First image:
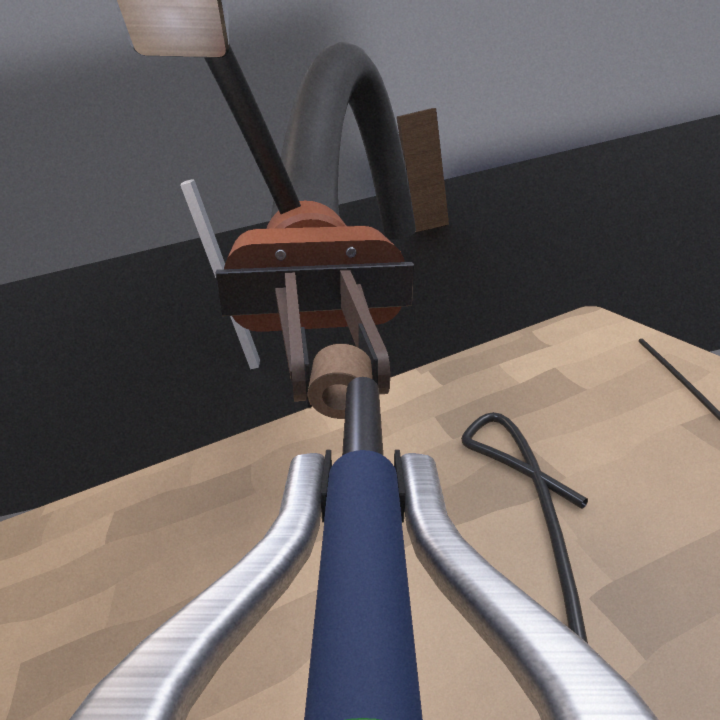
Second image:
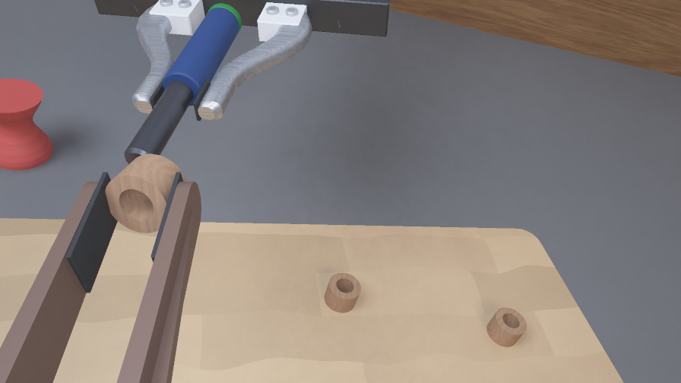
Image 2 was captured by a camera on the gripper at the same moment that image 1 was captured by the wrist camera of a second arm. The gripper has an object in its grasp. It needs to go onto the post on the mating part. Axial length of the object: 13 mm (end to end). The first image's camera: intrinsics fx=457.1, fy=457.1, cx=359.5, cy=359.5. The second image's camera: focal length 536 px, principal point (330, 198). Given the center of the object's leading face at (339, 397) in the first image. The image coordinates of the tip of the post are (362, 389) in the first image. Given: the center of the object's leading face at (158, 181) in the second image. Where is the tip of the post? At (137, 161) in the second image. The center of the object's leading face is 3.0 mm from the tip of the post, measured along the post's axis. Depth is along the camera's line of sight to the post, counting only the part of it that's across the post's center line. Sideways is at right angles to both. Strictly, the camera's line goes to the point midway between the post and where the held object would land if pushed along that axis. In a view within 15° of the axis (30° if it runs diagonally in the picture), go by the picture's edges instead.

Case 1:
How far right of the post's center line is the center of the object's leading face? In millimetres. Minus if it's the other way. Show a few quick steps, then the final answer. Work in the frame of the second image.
Leading end at (158, 181), post at (137, 161)
Gap along the axis ≈ 3.0 mm
Pushed straight on, it lands at (162, 174)
Its miss has a component of 27.9 px right
Scale that way ≈ 3.53 px/mm
Offset = 27.9 / 3.53 = 7.9 mm
=> +7.9

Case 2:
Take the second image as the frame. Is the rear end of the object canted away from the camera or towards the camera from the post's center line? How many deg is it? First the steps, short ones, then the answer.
If it were straight, the object would be seen about 51° from end-on
It's seen about 41° from end-on
Its rear end leans 51 - 41 = 10° towards the camera, so its leading end points away from the camera
=> towards, 10°

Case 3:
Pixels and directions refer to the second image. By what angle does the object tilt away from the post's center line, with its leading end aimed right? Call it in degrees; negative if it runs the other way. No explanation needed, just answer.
+9
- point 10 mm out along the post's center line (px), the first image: (362, 373)
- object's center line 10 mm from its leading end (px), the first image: (341, 374)
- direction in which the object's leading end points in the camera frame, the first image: [-0.04, 0.63, -0.77]
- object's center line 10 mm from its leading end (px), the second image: (142, 198)
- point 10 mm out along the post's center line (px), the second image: (123, 185)
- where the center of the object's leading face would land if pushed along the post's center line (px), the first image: (339, 402)

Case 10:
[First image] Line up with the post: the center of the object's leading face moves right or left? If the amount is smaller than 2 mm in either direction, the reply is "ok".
right
